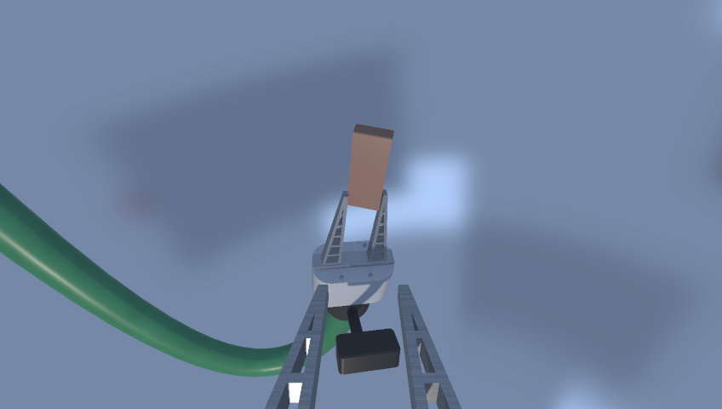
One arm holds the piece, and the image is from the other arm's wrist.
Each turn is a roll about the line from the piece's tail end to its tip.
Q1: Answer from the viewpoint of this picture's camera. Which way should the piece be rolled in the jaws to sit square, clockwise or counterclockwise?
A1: counterclockwise
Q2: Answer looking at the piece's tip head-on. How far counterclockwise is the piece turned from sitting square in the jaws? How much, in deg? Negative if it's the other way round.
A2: -19
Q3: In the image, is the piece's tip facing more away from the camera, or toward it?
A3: toward
